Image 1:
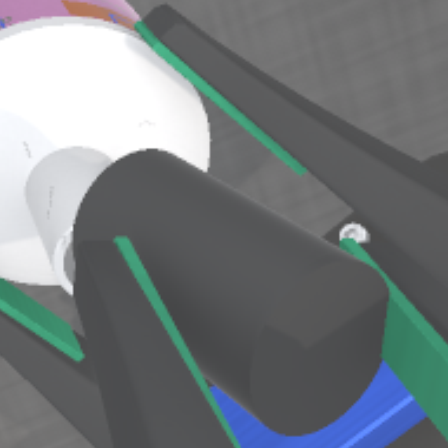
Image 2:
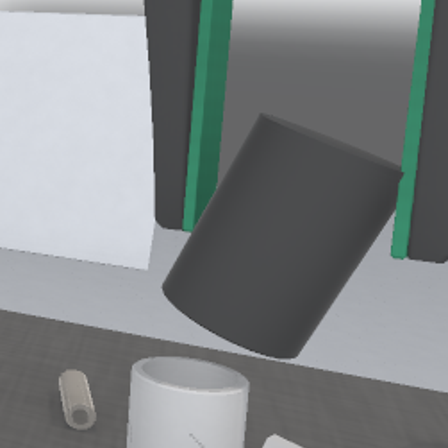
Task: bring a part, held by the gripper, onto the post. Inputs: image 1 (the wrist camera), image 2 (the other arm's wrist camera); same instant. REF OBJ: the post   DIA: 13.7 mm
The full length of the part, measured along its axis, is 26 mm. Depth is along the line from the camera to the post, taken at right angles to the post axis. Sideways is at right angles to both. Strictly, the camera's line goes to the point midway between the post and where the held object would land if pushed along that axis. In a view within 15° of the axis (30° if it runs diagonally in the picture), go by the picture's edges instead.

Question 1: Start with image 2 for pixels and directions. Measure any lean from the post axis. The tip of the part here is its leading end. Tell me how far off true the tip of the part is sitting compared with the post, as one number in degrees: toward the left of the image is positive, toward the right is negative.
23°
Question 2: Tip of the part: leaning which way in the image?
Left
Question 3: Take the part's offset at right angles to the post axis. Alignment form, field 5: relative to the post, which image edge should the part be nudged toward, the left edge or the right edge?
Left edge
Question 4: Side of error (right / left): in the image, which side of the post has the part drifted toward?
Right
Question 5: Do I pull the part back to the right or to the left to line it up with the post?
left
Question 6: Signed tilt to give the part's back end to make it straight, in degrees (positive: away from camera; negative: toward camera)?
+3°
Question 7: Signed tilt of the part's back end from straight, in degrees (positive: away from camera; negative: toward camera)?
-3°
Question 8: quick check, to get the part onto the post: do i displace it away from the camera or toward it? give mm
toward the camera, 8.8 mm
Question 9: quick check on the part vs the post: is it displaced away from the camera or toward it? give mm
away from the camera, 8.8 mm
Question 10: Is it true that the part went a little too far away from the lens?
Yes
